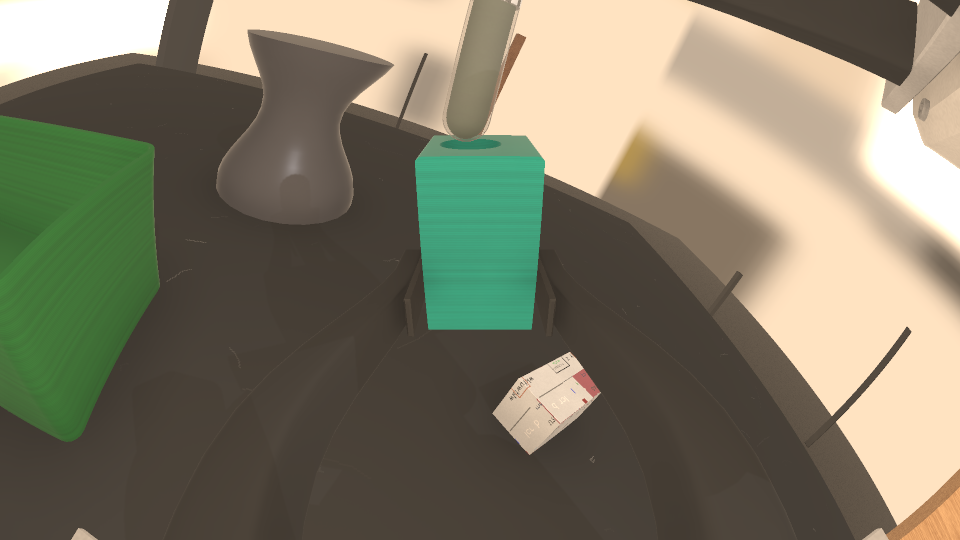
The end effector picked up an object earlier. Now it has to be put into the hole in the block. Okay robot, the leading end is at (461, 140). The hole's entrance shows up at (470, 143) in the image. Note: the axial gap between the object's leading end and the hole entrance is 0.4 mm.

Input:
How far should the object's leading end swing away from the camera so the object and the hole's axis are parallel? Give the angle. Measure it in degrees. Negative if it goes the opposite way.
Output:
0
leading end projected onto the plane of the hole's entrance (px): (461, 141)

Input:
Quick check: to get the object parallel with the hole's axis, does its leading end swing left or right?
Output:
right

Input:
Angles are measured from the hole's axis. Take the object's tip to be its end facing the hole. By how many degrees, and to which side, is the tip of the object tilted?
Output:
13° to the left

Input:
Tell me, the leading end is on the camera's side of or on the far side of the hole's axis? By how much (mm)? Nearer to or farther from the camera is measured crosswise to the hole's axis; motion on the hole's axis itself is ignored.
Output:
3.6 mm to the far side

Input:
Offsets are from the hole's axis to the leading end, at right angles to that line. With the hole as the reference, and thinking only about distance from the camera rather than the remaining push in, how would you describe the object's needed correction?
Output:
Closer to the camera
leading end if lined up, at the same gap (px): (470, 142)
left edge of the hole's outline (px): (439, 144)

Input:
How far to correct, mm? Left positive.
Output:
-2.9 mm
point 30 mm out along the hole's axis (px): (470, 44)
